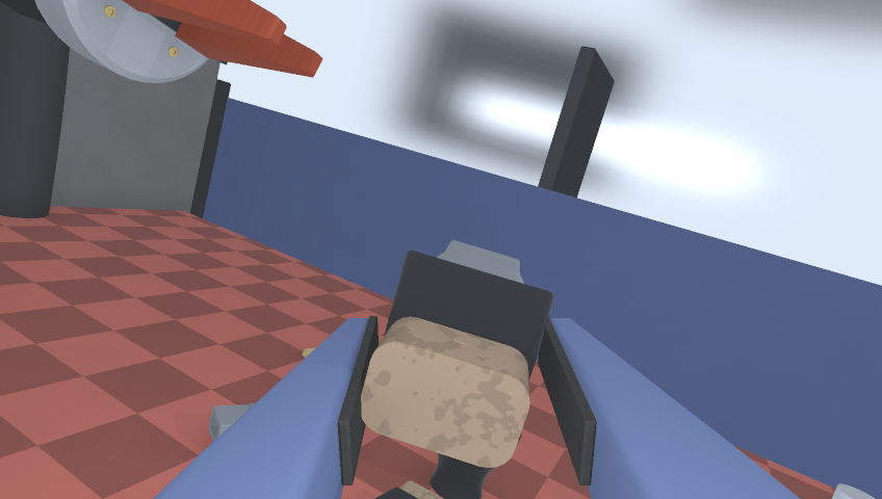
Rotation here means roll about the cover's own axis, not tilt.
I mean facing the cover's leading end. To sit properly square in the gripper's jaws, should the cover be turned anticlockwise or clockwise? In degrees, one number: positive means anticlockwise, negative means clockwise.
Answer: -15
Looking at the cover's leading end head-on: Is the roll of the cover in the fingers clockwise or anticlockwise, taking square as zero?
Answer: Anticlockwise
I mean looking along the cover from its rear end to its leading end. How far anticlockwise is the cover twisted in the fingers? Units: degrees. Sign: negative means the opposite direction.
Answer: -15
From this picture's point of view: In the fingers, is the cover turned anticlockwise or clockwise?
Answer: Clockwise
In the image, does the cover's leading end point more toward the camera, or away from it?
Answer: Away
